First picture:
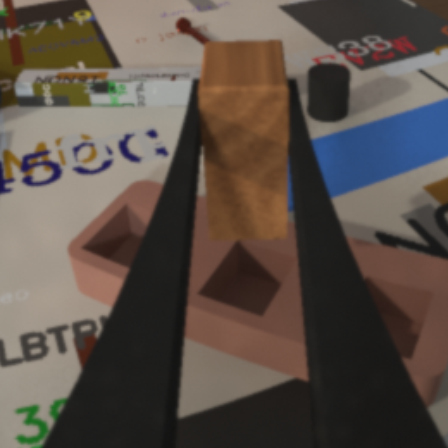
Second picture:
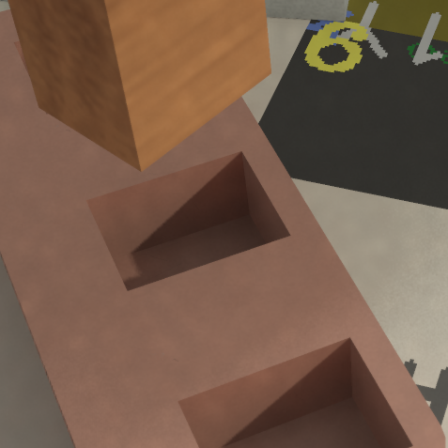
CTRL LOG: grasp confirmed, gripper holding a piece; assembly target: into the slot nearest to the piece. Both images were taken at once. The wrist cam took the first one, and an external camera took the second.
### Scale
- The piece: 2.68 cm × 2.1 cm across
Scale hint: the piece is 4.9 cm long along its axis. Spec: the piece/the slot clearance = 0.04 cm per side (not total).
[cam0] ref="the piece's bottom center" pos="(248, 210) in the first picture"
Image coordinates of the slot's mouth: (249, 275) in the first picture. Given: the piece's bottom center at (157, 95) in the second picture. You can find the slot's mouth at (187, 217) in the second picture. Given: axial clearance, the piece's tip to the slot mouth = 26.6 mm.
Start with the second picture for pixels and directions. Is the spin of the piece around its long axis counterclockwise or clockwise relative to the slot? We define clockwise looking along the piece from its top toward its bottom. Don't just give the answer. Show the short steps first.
Across its bottom, its midline runs from (95, 140) to (216, 52)
Matched to the slot, that would run from (75, 119) to (237, 71)
So it's rolled about 26° counterclockwise
Answer: Counterclockwise
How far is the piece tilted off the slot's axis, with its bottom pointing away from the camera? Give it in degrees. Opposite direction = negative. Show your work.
Bottom at (157, 95)
10 mm back along its center line: (147, 40)
If it were straight, that would be at (147, 40)
The difference has a component of 0.0 px away from the camera
At about 4.5 px/mm, that's 0.0 / 4.5 = 0.0 mm
Its top leans asin(0.0 / 10) = 0° that way
Answer: 0
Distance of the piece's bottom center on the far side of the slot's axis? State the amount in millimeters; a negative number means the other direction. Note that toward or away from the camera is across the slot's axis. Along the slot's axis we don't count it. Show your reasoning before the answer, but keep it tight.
The second picture: bottom at (157, 95), slot at (187, 217)
The first picture: bottom at (248, 210), slot at (249, 275)
Let g be the gap along the axis, d the offset away from the second picture's camera, and s the offset to the right in the second picture
s ≈ -1.0 mm
In the second picture it looks 18.4 mm out along the axis: 0.7 g + 0.72 d = 18.4
In the first picture it looks 19.1 mm out along the axis: 0.69 g - 0.46 d - 0.56 s = 19.1
Solving: g = 26.6 mm, d = -0.3 mm
Answer: -0.3
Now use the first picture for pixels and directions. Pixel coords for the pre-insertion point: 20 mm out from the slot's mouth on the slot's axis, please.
(247, 229)
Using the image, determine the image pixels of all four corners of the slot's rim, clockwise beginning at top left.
(237, 239), (298, 257), (262, 316), (197, 294)
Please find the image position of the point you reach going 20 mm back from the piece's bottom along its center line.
(246, 155)
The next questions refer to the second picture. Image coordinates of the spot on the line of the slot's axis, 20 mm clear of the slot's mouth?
(170, 126)
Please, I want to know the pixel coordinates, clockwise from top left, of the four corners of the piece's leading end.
(49, 111), (171, 27), (263, 78), (142, 170)
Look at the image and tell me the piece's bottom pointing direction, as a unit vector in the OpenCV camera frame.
[-0.01, 0.62, 0.79]
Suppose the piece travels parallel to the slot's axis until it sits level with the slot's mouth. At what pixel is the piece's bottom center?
(181, 219)
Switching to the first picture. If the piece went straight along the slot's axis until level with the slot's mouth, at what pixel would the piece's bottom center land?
(250, 273)
